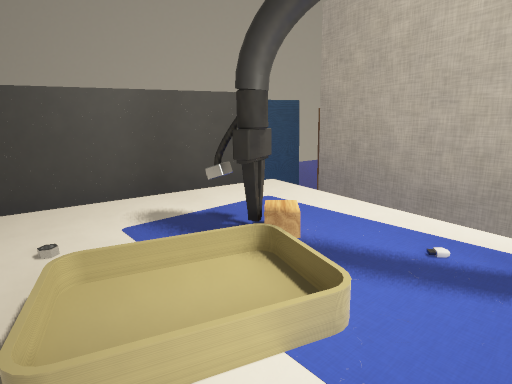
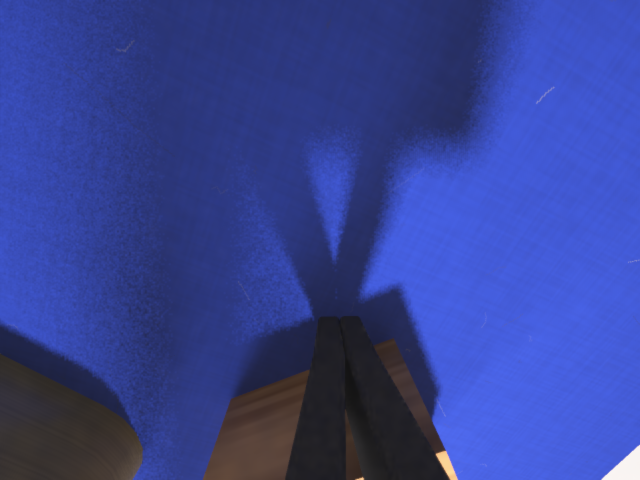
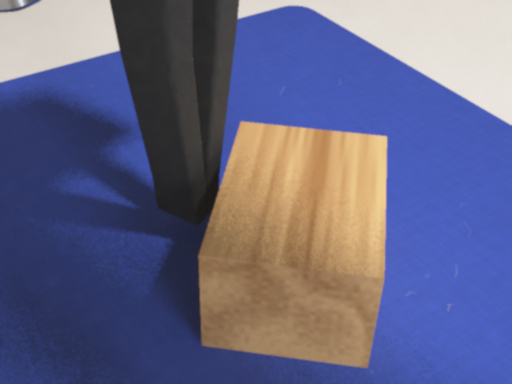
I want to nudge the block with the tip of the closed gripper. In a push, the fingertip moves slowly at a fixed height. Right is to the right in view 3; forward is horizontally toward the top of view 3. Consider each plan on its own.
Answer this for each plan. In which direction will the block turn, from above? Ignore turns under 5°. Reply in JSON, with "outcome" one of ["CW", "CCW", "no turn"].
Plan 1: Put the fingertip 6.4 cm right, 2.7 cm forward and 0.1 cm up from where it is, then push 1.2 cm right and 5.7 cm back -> {"outcome": "CW"}
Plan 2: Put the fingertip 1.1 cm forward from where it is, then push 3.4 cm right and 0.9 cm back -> {"outcome": "CW"}
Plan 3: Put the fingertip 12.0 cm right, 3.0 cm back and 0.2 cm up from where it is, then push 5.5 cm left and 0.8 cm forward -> {"outcome": "CCW"}
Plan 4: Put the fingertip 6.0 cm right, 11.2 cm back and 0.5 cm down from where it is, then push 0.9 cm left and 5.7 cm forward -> {"outcome": "no turn"}
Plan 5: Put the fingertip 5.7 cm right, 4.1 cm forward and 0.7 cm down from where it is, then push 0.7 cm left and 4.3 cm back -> {"outcome": "no turn"}
